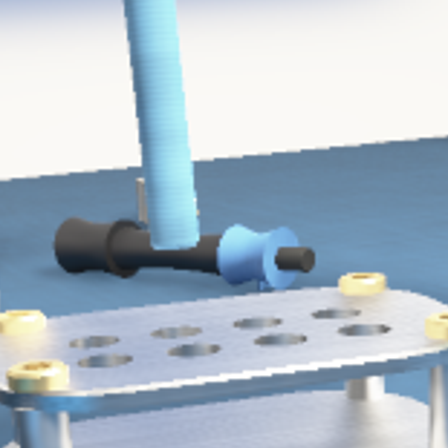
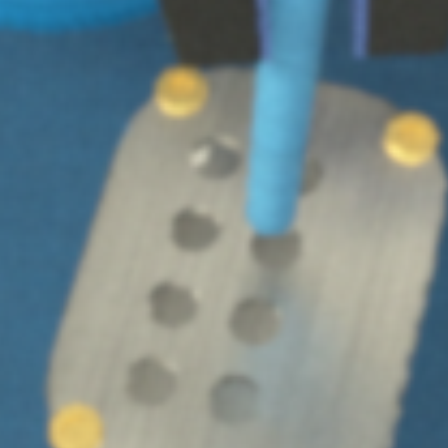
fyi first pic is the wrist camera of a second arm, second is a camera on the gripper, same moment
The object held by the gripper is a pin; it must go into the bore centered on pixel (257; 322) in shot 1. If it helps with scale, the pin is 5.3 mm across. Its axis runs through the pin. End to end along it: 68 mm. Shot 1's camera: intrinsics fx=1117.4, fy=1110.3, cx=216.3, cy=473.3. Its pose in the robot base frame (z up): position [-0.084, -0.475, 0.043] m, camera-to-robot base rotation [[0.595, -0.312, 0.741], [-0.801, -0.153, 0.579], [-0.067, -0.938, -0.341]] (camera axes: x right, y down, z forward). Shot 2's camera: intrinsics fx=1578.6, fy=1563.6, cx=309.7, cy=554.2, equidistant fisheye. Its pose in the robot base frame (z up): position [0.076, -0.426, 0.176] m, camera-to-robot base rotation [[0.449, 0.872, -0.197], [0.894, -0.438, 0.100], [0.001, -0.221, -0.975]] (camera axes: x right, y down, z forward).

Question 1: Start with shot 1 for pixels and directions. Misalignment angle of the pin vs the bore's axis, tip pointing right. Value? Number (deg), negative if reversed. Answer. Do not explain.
1.8

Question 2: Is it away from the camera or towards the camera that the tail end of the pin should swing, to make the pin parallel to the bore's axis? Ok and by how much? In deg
3.7° towards

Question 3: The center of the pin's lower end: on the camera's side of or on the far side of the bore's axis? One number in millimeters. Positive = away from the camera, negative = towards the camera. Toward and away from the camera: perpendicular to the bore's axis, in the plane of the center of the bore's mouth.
-2.2
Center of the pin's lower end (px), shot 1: (175, 247)
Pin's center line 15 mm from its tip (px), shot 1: (160, 103)
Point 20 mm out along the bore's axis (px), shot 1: (247, 140)
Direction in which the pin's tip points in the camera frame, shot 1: [0.10, 0.96, 0.28]
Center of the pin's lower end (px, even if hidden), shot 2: (270, 215)
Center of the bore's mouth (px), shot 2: (255, 321)
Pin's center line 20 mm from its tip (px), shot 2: (281, 125)
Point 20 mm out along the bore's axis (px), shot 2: (249, 247)
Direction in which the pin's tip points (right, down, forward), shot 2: [-0.07, 0.22, 0.97]
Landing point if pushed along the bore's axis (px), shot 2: (272, 250)
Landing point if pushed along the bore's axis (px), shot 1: (182, 332)

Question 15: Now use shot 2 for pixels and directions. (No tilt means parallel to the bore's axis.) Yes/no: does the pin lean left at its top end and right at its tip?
no

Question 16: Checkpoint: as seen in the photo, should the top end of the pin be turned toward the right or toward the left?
left

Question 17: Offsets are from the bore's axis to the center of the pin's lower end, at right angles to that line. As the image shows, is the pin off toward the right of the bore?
Yes
